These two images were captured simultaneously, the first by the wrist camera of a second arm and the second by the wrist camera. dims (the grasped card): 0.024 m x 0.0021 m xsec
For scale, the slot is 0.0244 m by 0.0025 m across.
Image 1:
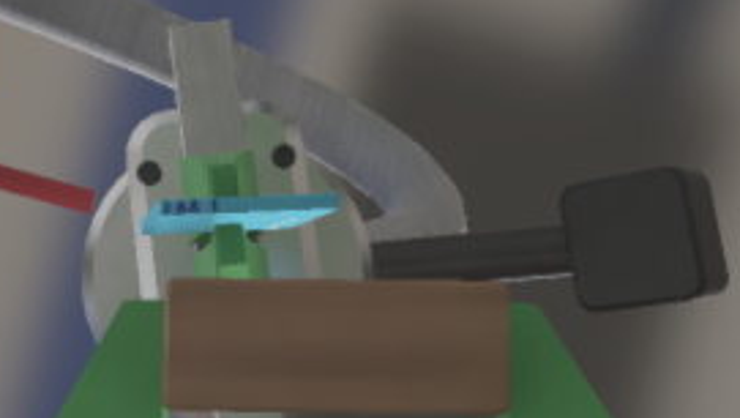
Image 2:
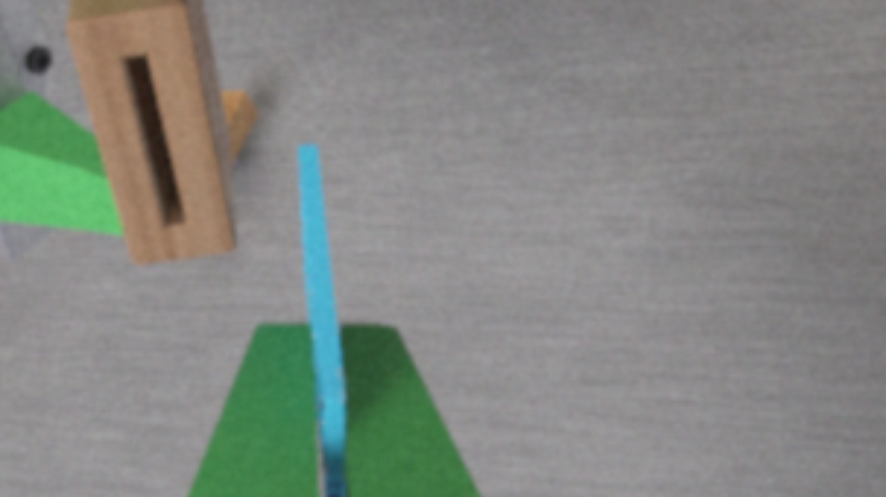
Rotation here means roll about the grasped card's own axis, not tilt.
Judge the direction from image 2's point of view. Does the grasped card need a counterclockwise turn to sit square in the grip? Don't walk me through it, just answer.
No
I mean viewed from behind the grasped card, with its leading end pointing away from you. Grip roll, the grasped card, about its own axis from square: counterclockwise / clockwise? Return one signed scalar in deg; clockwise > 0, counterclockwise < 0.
-4
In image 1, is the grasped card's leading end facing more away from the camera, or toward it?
Toward
